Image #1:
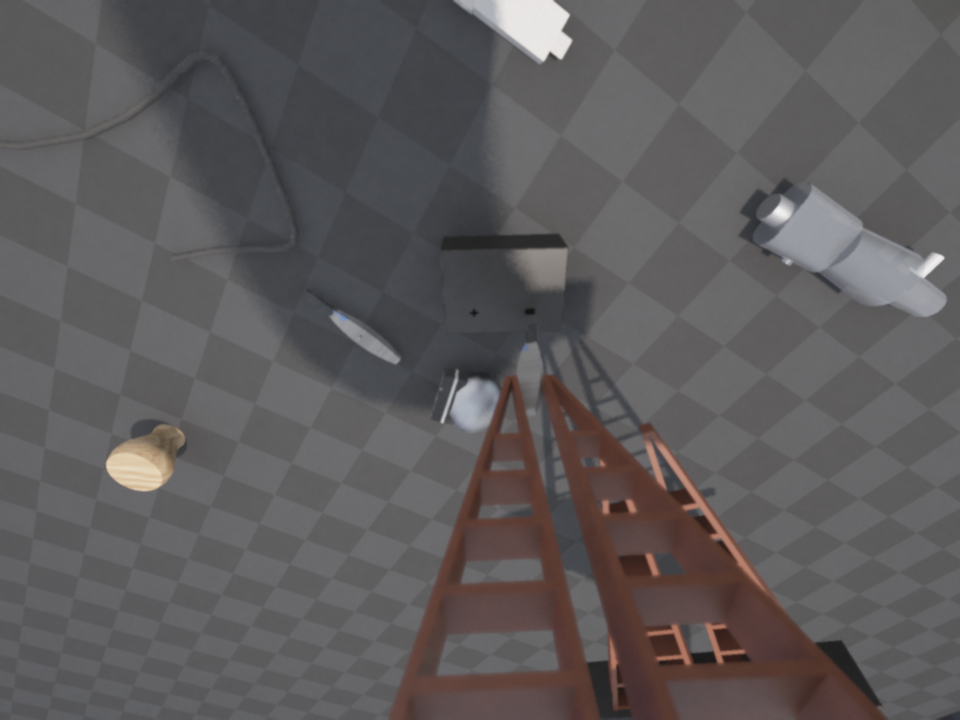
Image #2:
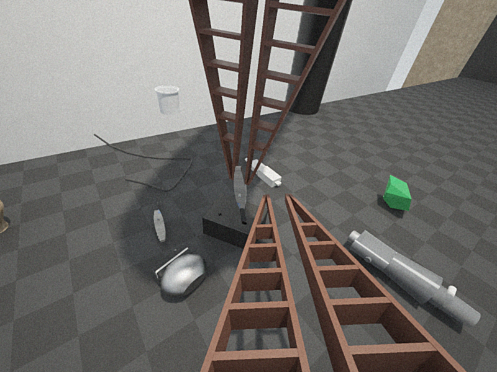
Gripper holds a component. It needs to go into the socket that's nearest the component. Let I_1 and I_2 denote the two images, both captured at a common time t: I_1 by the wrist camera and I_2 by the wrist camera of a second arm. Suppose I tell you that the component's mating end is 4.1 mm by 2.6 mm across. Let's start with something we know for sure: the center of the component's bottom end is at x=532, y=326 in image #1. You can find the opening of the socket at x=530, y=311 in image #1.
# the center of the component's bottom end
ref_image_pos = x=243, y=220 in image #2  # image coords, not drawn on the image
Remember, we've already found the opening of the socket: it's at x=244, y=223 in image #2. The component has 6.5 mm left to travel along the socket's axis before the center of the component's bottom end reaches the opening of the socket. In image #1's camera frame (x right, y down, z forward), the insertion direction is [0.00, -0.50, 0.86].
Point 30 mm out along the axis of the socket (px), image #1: x=540, y=349
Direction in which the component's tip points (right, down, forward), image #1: [0.13, -0.55, 0.83]
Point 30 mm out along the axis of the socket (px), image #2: x=247, y=194
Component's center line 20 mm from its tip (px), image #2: x=241, y=201
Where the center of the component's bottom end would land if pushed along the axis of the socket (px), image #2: x=243, y=225
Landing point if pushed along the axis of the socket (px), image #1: x=530, y=318
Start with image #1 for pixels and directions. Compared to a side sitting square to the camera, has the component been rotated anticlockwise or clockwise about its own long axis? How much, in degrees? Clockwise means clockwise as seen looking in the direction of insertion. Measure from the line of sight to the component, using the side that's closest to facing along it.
12 deg anticlockwise
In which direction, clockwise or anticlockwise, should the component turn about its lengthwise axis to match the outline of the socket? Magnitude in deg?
13 deg clockwise
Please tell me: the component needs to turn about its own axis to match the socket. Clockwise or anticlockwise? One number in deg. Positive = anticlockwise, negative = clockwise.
-13
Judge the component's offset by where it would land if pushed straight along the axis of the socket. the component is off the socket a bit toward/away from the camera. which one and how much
away, 3 mm
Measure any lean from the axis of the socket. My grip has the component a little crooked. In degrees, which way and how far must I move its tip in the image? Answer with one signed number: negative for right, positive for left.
8°
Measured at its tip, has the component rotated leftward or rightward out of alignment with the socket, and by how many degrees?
Rightward, 8°
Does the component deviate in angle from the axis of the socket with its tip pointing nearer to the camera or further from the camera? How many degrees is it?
1 deg nearer
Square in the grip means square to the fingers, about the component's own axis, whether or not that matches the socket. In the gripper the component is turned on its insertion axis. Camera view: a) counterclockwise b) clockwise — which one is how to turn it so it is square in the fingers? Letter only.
b
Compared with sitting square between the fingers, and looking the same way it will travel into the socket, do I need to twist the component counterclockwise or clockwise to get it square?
clockwise
